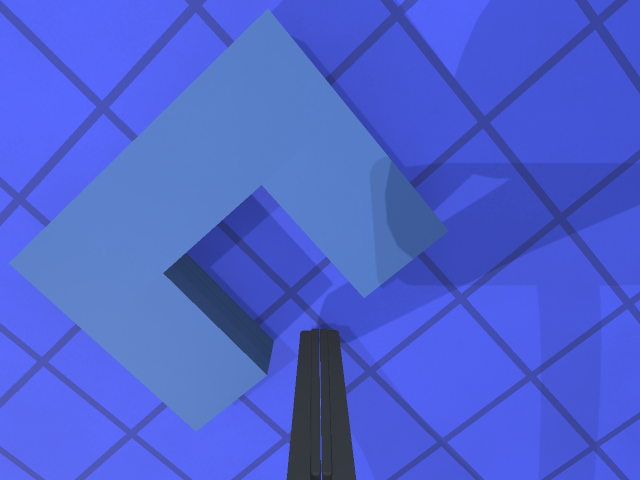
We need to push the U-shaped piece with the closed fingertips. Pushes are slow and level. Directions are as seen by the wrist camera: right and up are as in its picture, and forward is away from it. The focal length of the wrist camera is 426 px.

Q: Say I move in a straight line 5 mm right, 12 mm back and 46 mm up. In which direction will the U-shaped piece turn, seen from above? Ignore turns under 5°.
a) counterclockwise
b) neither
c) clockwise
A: a
